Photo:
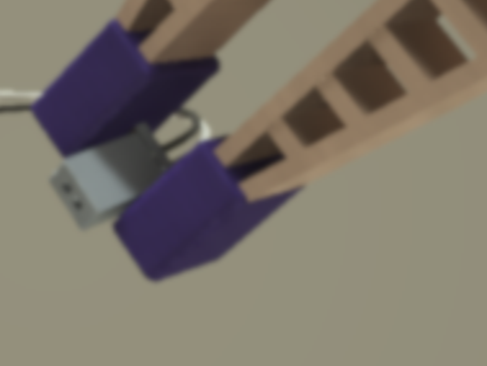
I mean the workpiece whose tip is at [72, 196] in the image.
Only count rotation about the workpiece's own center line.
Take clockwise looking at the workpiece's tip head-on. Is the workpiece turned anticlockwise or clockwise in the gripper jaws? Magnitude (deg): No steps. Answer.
clockwise, 2°

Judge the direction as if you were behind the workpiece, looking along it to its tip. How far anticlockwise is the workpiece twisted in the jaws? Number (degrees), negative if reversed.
2

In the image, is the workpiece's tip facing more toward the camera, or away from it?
toward
